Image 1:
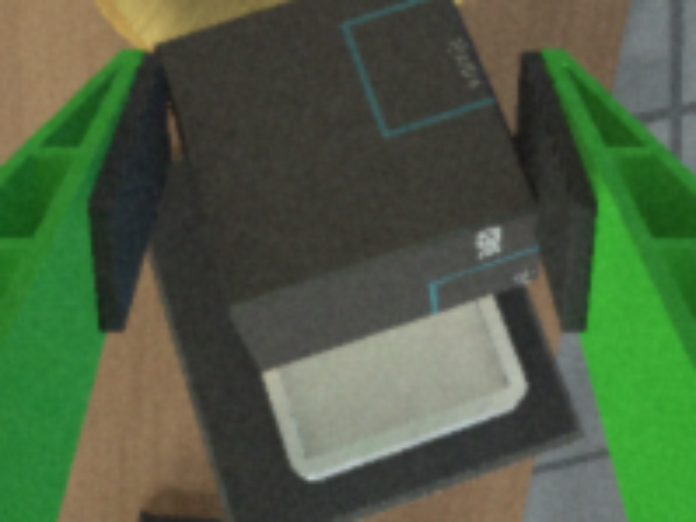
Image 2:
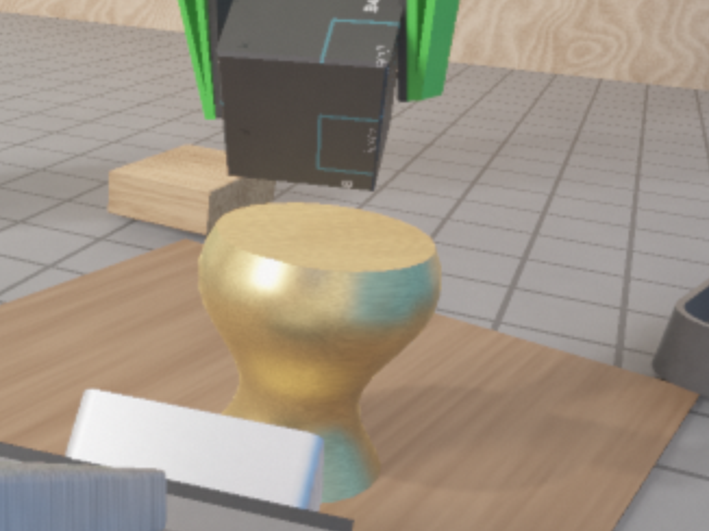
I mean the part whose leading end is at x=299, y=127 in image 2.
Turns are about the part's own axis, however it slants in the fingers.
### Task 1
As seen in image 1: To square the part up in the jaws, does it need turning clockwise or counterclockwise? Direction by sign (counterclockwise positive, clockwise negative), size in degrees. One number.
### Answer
-18
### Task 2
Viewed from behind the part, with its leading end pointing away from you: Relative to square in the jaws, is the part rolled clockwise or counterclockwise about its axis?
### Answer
counterclockwise
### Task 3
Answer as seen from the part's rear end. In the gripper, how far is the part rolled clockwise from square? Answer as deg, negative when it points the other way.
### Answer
-18
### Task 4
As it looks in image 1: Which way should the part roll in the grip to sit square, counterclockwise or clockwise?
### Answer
clockwise
